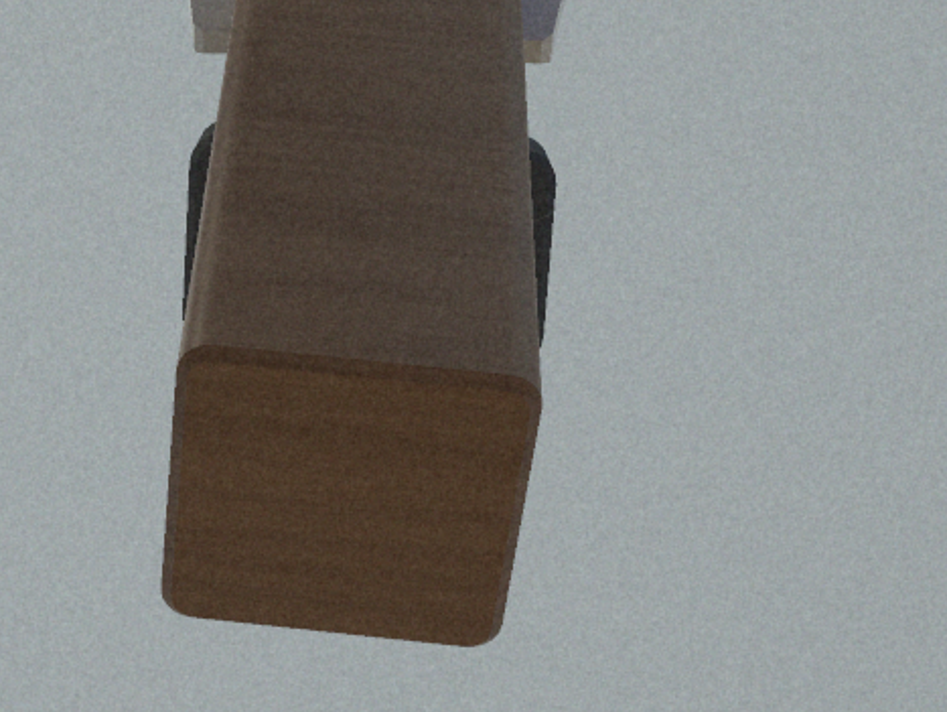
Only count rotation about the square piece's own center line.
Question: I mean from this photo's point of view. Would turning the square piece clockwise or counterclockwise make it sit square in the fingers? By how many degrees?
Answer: Counterclockwise, 4 degrees
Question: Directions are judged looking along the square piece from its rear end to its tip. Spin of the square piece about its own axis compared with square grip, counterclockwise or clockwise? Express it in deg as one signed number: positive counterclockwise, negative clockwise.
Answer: 4
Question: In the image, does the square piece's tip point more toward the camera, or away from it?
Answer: Toward
